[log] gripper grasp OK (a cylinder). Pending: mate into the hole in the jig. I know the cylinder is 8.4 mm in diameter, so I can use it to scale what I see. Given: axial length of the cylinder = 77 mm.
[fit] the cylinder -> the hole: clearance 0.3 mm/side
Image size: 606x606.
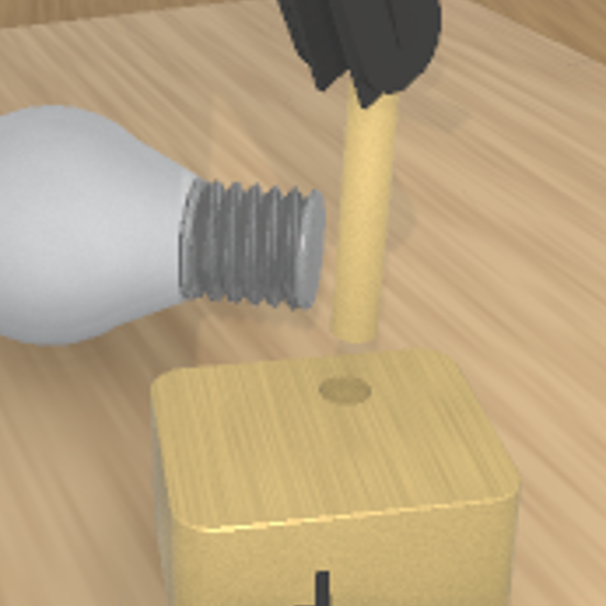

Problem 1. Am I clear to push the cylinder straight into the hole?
Not yet. Tilt the cylinder's back end 2.1° to the left, pivoting on its tip. Move the cylinder 1.2 mm to the left and 13.3 mm toward the viewer. Then push it straight in.
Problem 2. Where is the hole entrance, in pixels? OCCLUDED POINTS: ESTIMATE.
[345, 390]
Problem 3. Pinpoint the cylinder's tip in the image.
[354, 330]
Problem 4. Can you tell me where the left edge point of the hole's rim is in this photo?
[319, 388]
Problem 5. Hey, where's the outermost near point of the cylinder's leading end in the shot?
[353, 342]
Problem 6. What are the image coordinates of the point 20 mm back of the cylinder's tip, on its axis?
[362, 229]
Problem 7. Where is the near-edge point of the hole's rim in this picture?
[344, 404]
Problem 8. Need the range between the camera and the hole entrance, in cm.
23.7 cm
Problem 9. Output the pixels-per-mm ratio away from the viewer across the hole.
3.2
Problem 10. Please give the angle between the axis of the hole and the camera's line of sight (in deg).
57.5
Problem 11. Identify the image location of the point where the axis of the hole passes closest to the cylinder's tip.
[346, 370]
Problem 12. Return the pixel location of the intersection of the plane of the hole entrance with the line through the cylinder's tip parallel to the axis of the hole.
[353, 349]
